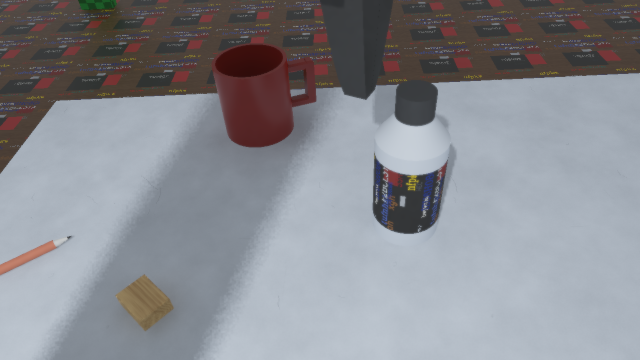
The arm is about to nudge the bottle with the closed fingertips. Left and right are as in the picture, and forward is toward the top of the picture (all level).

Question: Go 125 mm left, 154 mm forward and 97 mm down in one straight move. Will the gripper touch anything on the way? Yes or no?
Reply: Yes
